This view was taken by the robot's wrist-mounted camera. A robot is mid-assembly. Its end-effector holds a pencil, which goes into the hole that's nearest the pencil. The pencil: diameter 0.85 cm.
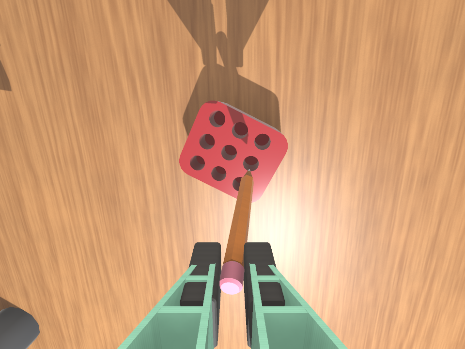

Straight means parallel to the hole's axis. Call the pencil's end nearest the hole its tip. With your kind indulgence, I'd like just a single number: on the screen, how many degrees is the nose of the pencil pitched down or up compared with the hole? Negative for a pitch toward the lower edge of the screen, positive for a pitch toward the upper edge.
+12°
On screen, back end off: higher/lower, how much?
Lower, 12°
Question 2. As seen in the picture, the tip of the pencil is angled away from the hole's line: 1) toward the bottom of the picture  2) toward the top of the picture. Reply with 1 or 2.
2
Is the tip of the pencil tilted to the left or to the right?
The tip is tilted to the right.
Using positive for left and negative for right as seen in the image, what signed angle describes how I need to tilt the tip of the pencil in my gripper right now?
2°
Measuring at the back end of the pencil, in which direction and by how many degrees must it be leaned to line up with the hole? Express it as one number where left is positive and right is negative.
-2°
